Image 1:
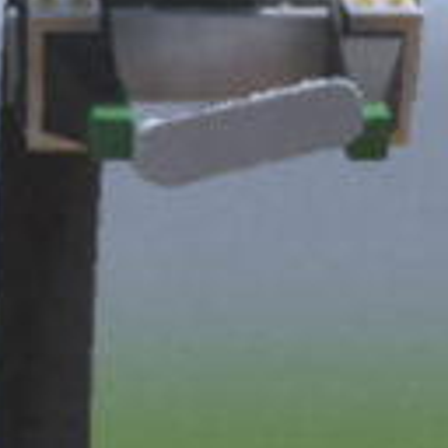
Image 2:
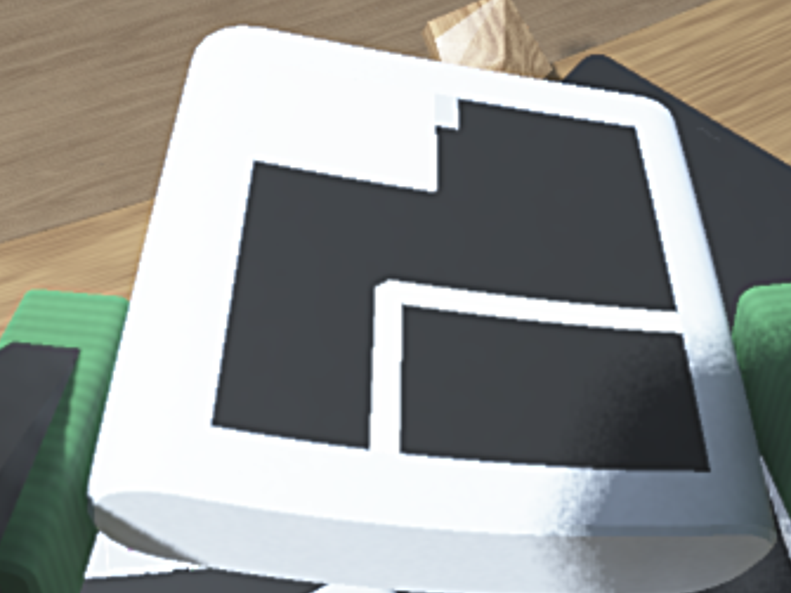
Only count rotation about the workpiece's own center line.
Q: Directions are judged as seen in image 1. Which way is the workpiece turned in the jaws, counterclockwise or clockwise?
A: counterclockwise

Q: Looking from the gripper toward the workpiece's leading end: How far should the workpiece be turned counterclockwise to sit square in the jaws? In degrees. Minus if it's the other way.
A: 13

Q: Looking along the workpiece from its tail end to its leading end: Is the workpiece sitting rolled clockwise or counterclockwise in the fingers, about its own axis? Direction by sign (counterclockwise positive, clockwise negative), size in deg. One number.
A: -13

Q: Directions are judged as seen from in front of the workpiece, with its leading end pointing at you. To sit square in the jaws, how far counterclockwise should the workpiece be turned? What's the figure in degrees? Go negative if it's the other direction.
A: -13
